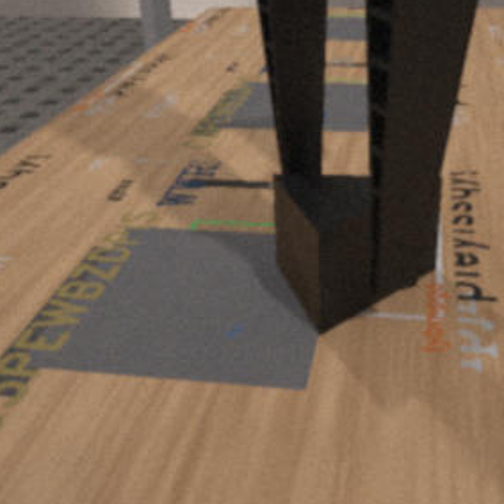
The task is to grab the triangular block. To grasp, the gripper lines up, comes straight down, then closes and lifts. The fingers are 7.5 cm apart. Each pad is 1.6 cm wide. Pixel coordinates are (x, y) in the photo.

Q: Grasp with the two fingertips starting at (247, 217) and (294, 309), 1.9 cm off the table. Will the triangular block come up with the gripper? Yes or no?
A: No
